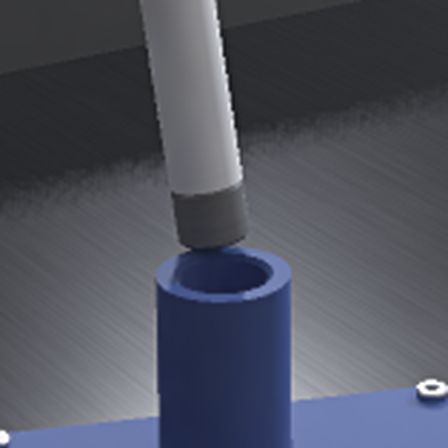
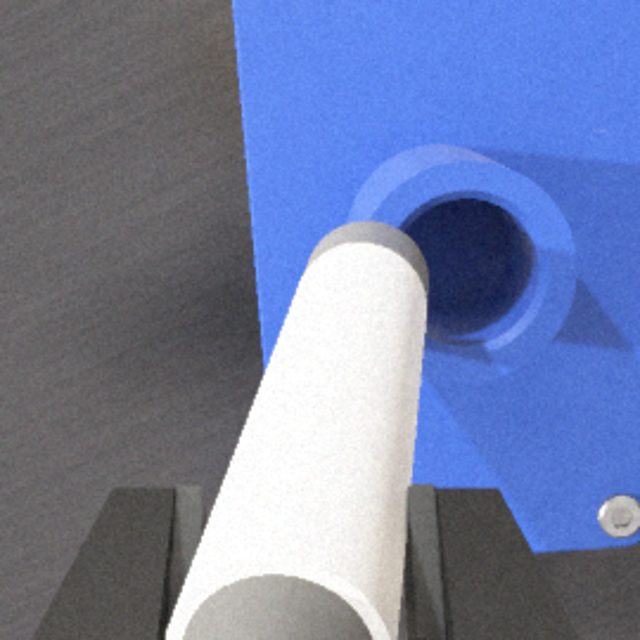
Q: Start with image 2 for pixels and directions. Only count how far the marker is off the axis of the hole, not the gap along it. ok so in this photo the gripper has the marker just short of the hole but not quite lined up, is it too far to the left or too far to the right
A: too far to the left
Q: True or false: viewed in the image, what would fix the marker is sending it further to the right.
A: True
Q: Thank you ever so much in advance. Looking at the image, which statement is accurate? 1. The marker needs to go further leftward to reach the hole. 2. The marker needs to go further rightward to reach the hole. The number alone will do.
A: 2
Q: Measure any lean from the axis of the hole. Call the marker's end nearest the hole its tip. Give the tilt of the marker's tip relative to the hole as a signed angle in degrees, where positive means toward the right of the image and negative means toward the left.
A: +5.6°
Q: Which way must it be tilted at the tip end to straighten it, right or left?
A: left
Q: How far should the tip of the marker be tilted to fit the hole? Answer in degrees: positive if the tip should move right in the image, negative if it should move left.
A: -5.6°
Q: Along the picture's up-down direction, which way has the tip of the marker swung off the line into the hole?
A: Upward
